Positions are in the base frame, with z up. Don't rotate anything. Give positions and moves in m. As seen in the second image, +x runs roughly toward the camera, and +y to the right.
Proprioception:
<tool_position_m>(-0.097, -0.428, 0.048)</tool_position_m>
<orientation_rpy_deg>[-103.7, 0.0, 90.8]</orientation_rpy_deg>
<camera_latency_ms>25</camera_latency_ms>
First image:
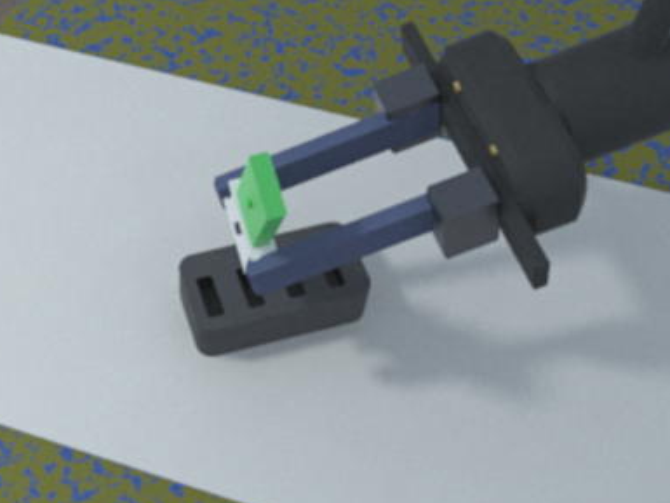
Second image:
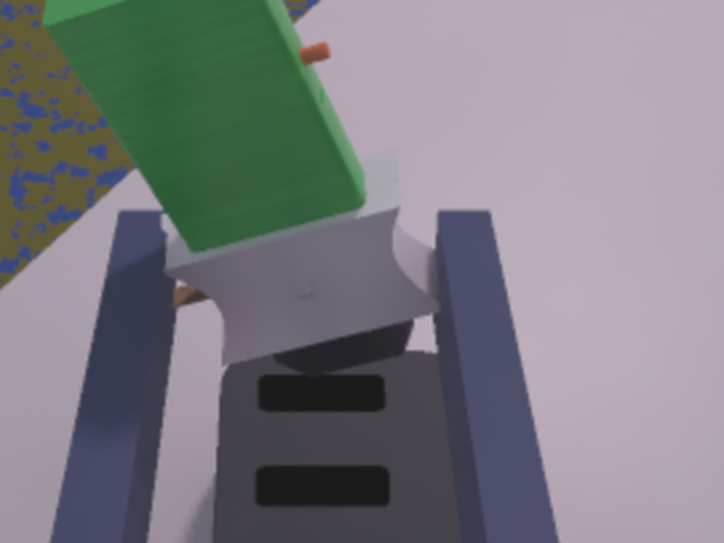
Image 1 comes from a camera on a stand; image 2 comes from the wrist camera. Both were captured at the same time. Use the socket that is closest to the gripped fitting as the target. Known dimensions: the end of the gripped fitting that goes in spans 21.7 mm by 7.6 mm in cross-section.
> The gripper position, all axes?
(-0.097, -0.428, 0.048)

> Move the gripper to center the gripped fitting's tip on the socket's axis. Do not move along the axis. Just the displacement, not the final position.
(0.003, -0.005, 0.000)
